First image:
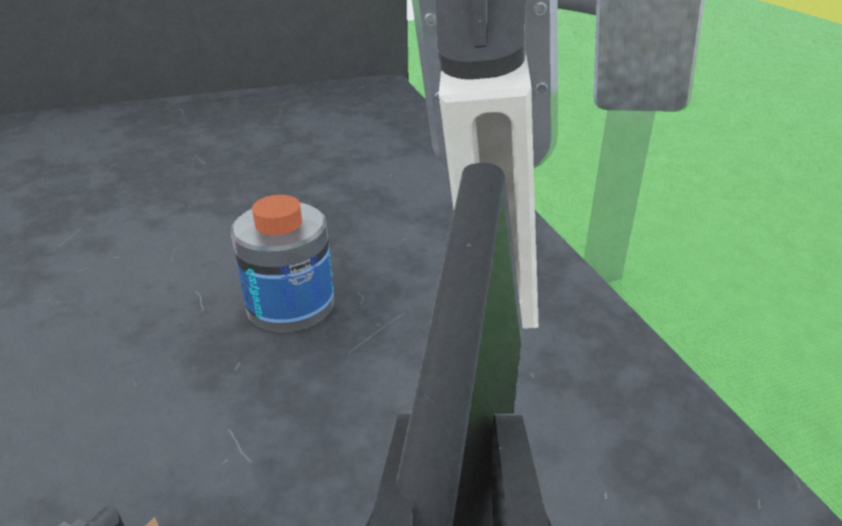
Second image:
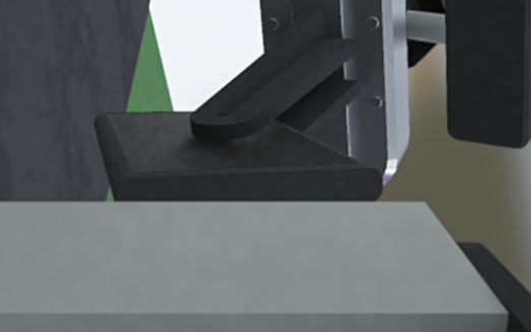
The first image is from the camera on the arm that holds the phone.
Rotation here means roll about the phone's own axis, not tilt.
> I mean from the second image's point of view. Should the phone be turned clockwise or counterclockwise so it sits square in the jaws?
Counterclockwise
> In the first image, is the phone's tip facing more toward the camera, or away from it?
Away
